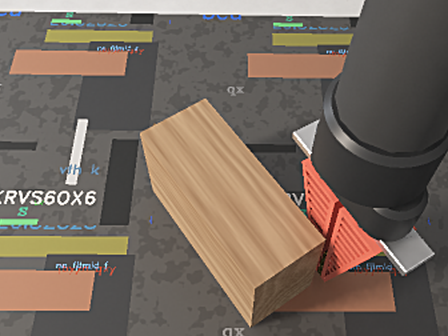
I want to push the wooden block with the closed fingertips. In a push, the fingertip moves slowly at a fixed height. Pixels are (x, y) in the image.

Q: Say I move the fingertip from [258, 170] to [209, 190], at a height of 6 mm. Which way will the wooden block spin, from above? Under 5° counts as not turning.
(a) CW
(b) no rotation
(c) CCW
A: c
